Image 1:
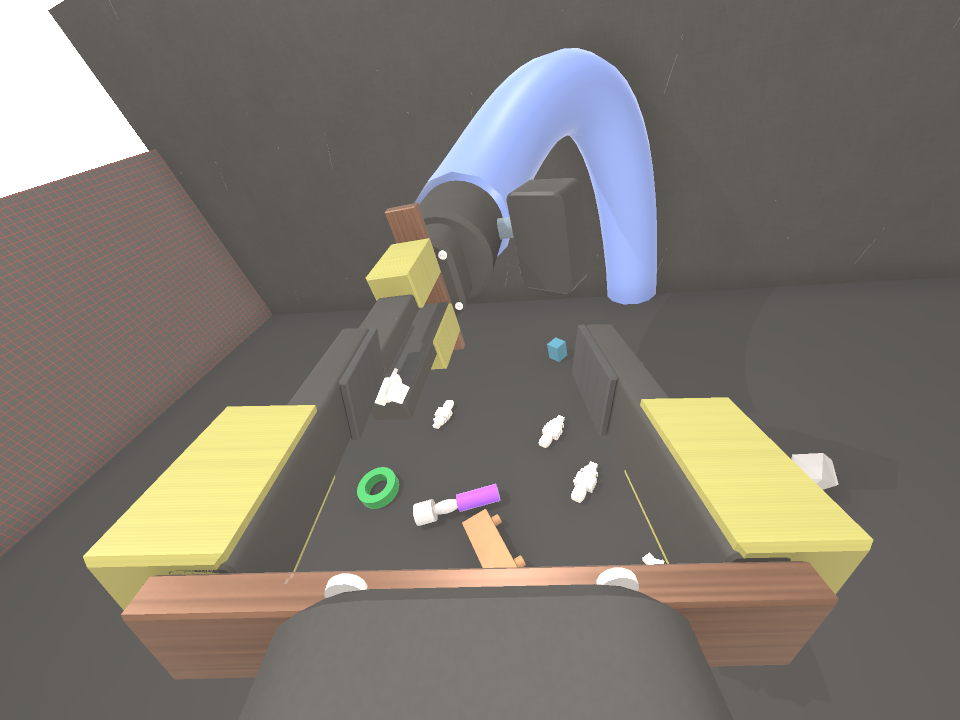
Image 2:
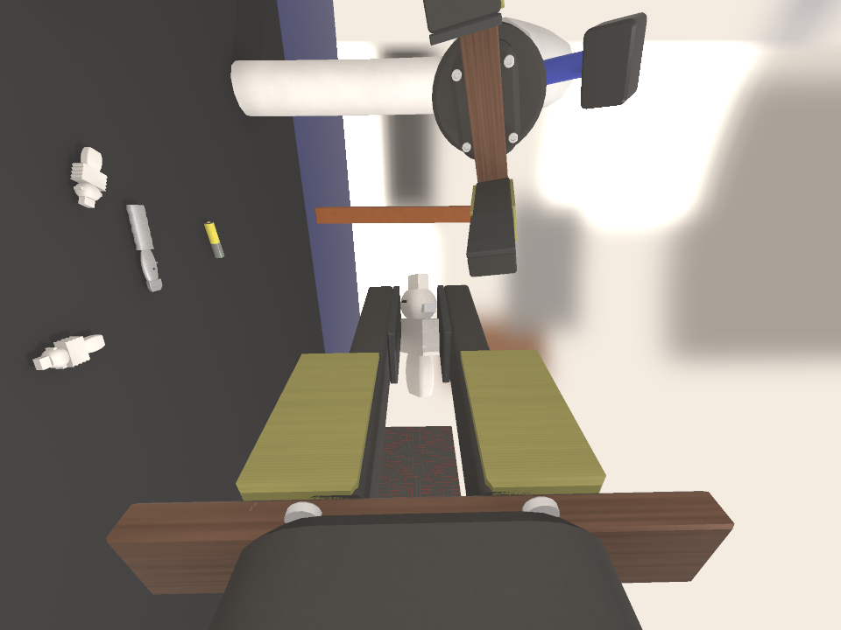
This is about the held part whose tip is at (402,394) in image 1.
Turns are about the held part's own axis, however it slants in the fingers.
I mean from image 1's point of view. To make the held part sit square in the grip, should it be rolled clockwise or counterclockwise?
clockwise

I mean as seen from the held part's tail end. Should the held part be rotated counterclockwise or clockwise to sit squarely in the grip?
counterclockwise

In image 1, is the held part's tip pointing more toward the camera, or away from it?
toward

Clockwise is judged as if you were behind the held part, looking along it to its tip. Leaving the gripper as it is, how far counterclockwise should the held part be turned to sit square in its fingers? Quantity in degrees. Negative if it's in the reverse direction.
31
